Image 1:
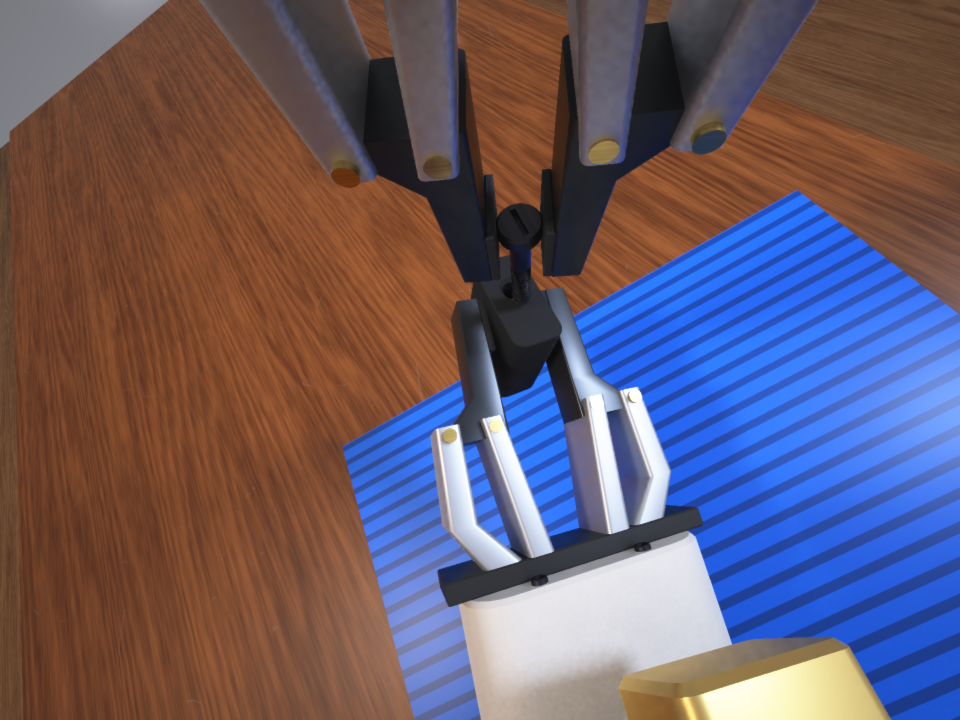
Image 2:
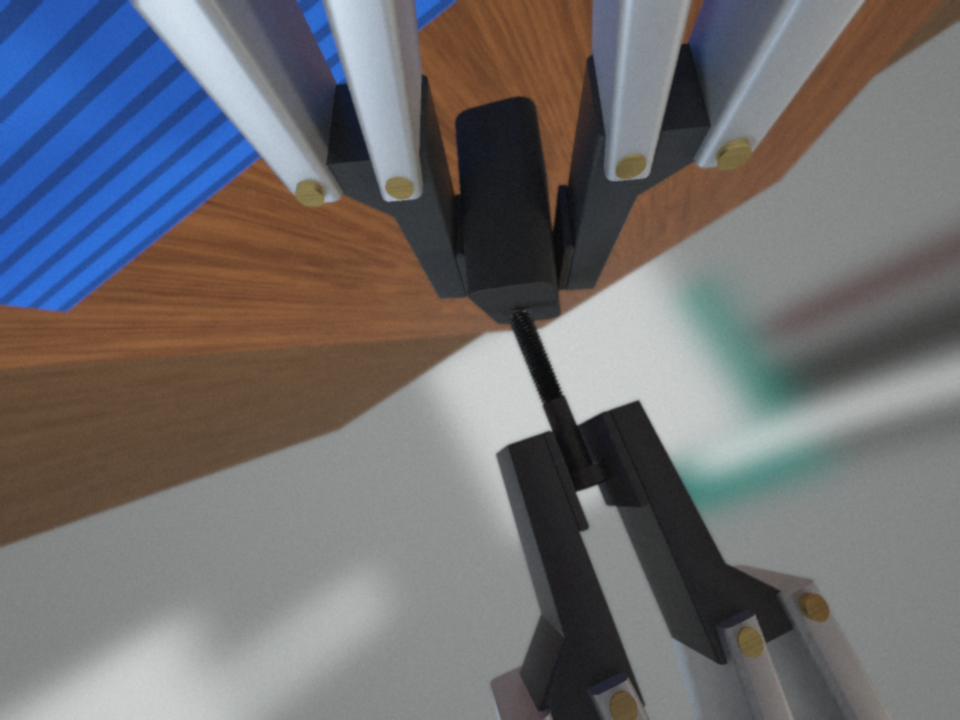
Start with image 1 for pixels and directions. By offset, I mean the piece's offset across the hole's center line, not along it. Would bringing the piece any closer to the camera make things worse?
Yes

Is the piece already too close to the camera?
Yes

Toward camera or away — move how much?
4.7 mm away from the camera.

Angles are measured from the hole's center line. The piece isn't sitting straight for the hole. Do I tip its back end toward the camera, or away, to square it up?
Away

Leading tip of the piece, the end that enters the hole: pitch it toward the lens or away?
Toward the lens

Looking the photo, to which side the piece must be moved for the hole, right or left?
Left

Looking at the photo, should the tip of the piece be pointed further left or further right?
It should be pointed further left.

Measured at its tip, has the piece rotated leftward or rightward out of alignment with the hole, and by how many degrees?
Rightward, 9°

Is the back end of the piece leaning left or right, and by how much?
Left, 9°
